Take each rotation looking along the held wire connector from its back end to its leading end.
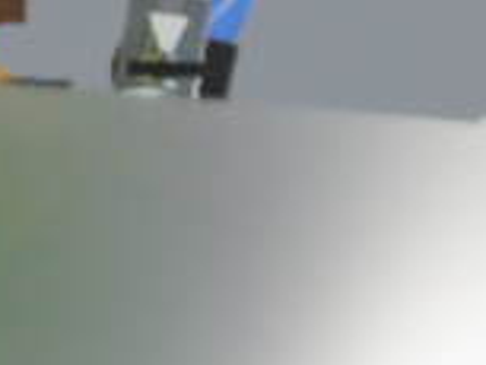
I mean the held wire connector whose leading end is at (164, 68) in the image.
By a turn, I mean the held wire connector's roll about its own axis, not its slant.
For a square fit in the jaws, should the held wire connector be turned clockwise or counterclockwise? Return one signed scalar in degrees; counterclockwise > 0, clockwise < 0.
8
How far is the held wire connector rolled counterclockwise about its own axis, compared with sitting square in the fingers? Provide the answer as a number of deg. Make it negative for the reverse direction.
-8
